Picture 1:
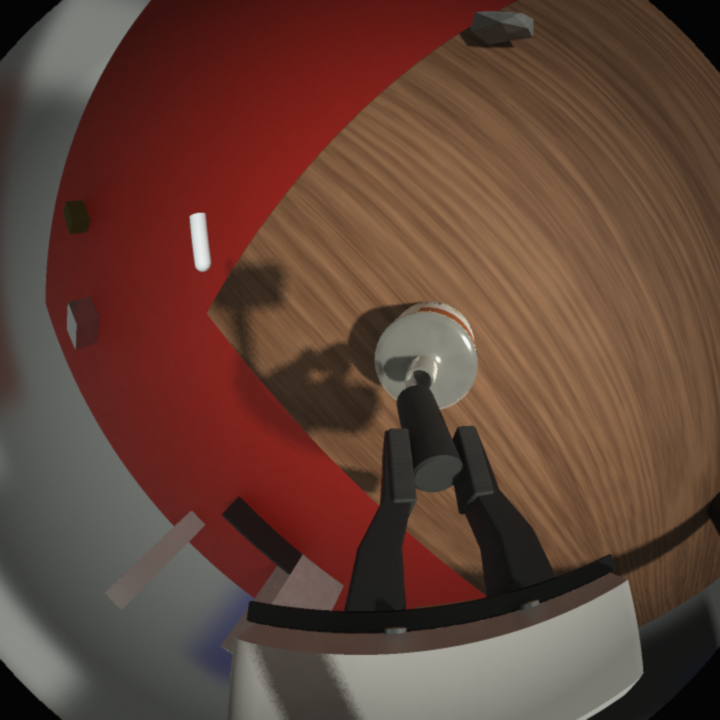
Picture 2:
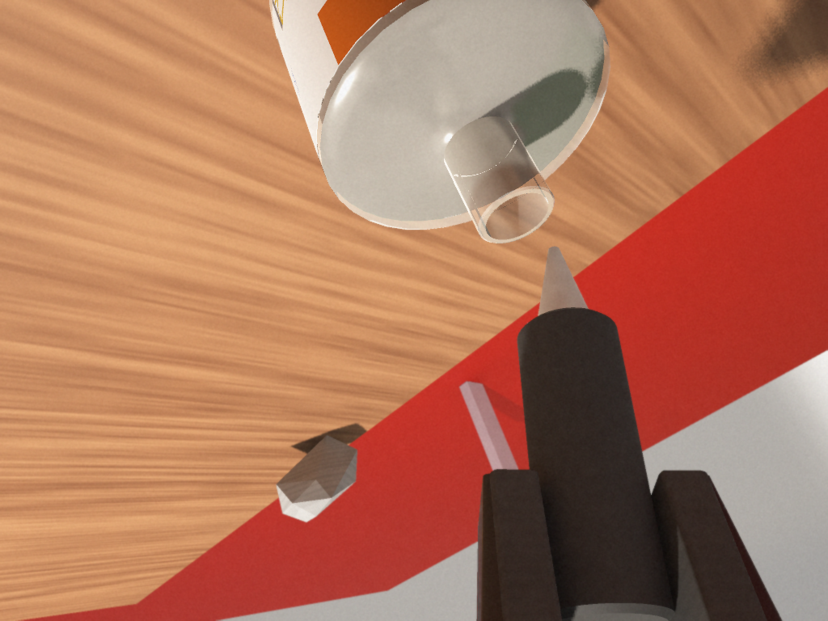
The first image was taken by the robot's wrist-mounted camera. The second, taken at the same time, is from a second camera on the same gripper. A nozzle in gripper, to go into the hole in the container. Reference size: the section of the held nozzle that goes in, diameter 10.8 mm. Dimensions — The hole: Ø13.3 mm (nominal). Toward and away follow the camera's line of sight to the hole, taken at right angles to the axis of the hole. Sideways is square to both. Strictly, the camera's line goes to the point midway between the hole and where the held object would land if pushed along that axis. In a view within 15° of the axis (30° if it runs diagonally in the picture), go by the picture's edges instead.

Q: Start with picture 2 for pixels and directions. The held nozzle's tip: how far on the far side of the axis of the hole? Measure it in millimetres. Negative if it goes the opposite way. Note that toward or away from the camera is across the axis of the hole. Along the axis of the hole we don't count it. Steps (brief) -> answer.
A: Picture 2: tip at [553, 250], hole at [517, 217]
Picture 1: tip at [408, 381], hole at [419, 381]
Let g be the gap along the axis, d the offset away from picture 2's camera, and s the offset to the right in picture 2
s ≈ 3.2 mm
In picture 2 it looks 9.0 mm out along the axis: 0.83 g + 0.56 d - 0.01 s = 9.0
In picture 1 it looks 1.7 mm out along the axis: 0.41 g - 0.72 d + 0.55 s = 1.7
Solving: g = 7.8 mm, d = 4.5 mm
Final answer: 4.5
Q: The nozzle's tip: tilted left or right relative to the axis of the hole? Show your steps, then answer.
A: Tip at [553, 250]
50 mm back along its center line: [591, 502]
If it were straight, that would be at [687, 491]
The difference has a component of 88.2 px left
At about 6.6 px/mm, that's 88.2 / 6.6 = 13.4 mm
Its tail end leans asin(13.4 / 50) = 16° that way, so its tip points right
Final answer: right
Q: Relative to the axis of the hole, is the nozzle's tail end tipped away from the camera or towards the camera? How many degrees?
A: 11° towards
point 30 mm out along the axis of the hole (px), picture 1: [410, 407]
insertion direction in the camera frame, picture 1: [0.34, -0.32, 0.89]
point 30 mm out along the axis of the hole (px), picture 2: [584, 344]
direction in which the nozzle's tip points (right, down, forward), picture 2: [0.01, -0.82, 0.57]
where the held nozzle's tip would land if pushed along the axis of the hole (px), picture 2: [537, 220]
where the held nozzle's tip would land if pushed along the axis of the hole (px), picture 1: [411, 375]
